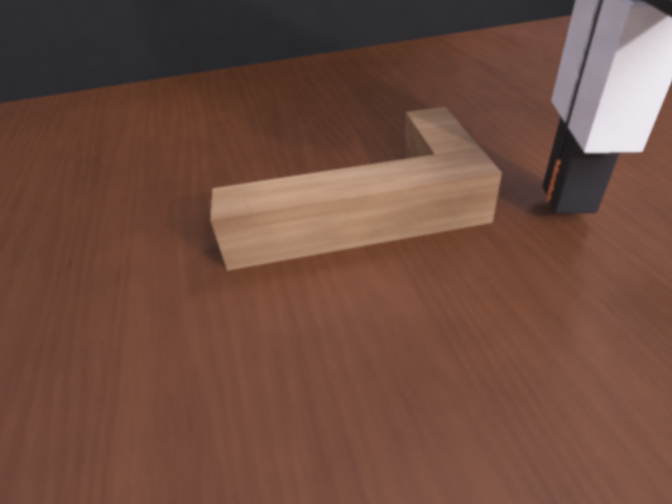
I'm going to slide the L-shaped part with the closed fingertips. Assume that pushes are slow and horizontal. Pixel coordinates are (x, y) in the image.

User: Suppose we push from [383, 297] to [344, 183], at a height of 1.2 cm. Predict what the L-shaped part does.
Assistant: It slides, and turns clockwise by about 35° (seen from above).
